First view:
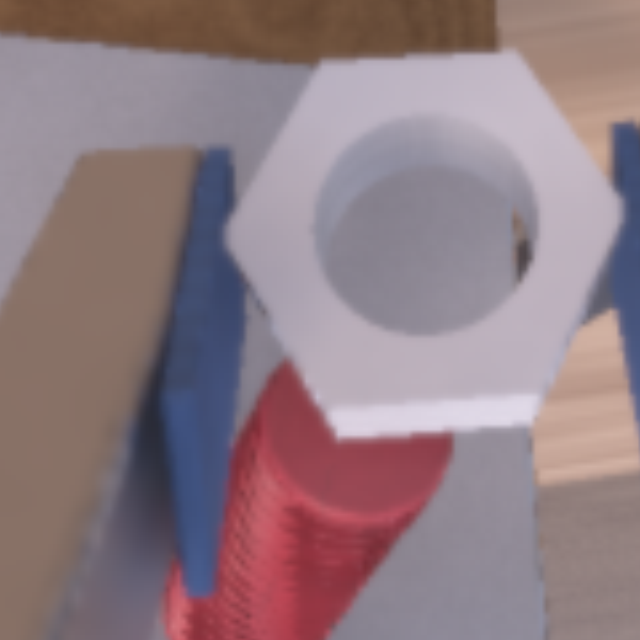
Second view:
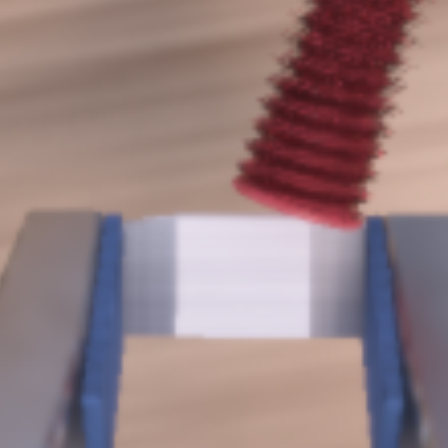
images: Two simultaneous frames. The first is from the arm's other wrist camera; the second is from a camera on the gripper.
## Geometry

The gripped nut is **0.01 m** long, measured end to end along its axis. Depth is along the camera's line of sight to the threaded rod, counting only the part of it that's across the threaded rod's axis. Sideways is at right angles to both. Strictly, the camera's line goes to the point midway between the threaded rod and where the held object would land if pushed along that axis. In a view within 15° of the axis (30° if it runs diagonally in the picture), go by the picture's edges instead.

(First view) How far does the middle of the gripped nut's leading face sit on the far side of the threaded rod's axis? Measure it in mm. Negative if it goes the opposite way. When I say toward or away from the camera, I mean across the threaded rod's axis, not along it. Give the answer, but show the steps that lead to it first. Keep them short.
The first view: leading end at (429, 266), threaded rod at (360, 421)
The second view: leading end at (243, 222), threaded rod at (295, 207)
Let g be the gap along the axis, d the offset away from the first view's camera, and s the offset to the right in the first view
s ≈ -1.4 mm
In the first view it looks 9.5 mm out along the axis: 0.46 g + 0.89 d + 0.01 s = 9.5
In the second view it looks 2.7 mm out along the axis: 0.99 g - 0.11 d + 0.08 s = 2.7
Solving: g = 3.8 mm, d = 8.7 mm
Final answer: +8.7

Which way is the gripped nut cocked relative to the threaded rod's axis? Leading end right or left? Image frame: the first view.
Right

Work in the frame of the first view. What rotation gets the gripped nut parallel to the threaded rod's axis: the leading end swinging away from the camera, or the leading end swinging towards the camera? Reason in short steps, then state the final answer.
Leading end at (429, 266)
10 mm back along its center line: (426, 223)
If it were straight, that would be at (479, 183)
The difference has a component of 54.4 px towards the camera
At about 15.31 px/mm, that's 54.4 / 15.31 = 3.6 mm
Its rear end leans asin(3.6 / 10) = 21° that way, so its leading end points away from the camera
Final answer: Towards
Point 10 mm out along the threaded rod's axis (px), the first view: (408, 346)
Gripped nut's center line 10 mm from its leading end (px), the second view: (242, 334)
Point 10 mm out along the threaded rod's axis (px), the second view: (258, 317)
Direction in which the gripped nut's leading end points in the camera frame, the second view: [0.01, -0.99, 0.13]
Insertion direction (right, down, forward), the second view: [0.31, -0.94, -0.10]
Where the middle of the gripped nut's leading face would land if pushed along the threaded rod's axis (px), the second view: (257, 181)
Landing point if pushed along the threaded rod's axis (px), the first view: (411, 295)

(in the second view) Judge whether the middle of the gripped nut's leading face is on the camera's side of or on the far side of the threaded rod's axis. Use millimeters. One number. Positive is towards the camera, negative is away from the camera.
-7.9

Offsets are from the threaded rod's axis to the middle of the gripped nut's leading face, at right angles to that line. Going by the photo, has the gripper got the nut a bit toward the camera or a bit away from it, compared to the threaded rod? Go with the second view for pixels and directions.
A bit away from the camera, 7.9 mm.
